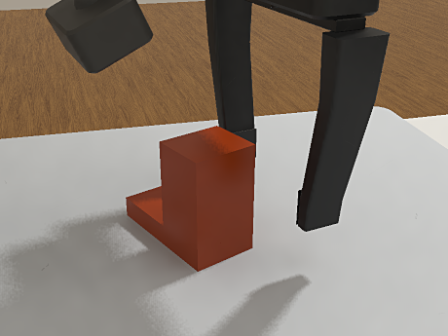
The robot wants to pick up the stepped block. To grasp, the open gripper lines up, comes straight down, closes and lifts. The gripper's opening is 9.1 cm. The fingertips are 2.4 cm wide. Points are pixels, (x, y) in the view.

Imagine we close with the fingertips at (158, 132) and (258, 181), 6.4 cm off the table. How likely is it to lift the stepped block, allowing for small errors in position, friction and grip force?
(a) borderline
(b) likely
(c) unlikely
b
